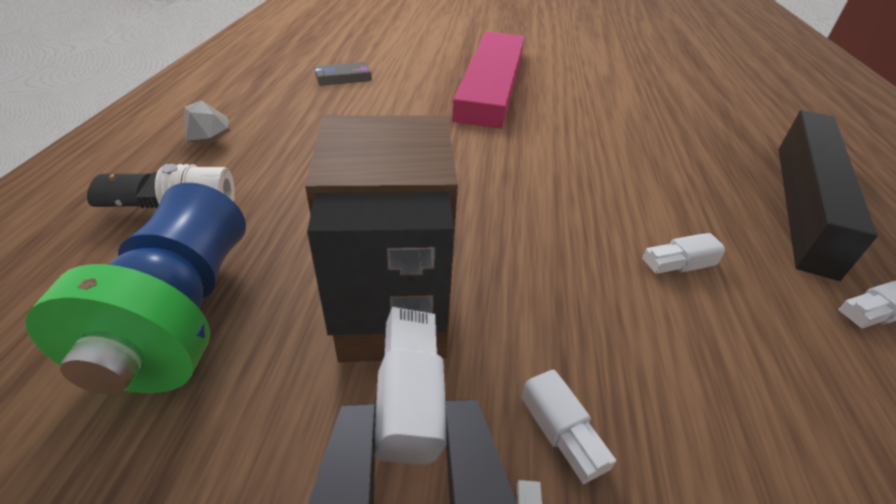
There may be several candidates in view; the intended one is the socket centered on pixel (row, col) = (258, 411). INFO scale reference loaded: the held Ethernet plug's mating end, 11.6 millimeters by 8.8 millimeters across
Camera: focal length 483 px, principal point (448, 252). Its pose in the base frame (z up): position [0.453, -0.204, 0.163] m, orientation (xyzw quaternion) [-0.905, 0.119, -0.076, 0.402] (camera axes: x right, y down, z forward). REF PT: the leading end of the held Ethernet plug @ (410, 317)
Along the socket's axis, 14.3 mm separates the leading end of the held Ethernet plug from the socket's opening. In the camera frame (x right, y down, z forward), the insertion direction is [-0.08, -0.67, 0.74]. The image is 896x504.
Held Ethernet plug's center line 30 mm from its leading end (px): (410, 422)
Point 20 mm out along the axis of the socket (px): (412, 313)
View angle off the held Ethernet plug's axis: 51 deg
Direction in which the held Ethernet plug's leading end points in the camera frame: [-0.05, -0.68, 0.73]
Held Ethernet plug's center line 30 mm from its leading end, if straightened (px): (412, 420)
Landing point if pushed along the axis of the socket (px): (409, 280)
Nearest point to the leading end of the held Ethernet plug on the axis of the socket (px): (412, 296)
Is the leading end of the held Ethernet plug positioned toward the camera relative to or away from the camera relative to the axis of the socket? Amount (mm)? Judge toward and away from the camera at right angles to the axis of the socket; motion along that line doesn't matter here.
Away, 8.5 mm
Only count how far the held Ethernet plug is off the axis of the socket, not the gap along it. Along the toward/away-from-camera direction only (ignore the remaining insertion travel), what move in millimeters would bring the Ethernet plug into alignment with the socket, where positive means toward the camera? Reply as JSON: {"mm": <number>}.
{"mm": 8.5}
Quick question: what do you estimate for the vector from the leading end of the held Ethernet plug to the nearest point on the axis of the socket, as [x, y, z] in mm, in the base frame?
[0.5, -0.1, 8.5]
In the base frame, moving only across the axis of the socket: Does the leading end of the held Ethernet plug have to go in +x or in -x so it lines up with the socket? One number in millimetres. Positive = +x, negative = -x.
+0.5
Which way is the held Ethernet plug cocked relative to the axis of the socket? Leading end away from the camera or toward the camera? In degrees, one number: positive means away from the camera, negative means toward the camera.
-1
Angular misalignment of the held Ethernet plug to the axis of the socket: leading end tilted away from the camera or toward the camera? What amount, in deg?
Toward, 1 deg
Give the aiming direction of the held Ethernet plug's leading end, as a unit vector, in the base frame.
[0.22, 0.97, 0.02]
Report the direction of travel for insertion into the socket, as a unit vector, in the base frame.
[0.20, 0.98, 0.00]
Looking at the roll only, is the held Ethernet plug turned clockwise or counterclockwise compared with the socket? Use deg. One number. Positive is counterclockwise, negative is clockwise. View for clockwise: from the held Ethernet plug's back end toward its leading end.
-16
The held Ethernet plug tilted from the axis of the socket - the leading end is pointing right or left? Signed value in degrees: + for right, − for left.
+1
